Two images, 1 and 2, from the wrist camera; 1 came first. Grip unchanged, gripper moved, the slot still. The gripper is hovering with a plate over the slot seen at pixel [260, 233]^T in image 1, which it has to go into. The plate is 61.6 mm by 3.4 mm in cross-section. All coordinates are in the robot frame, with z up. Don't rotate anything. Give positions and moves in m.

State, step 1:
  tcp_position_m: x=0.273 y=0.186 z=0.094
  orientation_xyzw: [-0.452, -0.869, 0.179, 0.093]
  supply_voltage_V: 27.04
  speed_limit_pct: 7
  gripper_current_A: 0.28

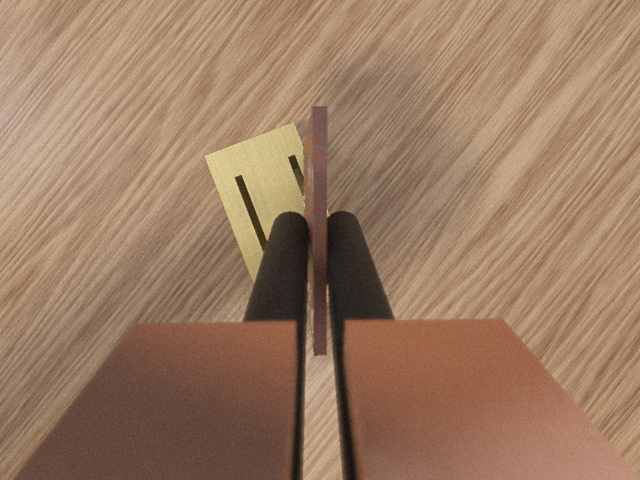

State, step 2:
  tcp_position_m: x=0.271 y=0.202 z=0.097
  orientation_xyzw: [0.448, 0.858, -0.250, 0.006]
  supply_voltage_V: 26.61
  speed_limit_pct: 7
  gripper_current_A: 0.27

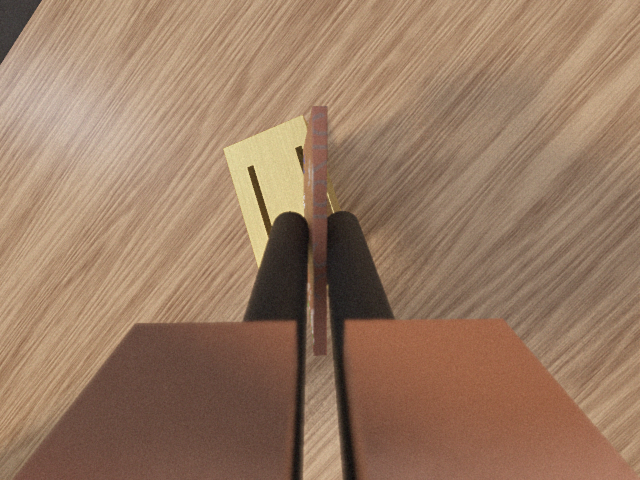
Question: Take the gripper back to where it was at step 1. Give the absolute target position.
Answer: x=0.273 y=0.186 z=0.094

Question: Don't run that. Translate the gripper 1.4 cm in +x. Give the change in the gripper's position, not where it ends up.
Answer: x=0.014 y=0.000 z=0.000
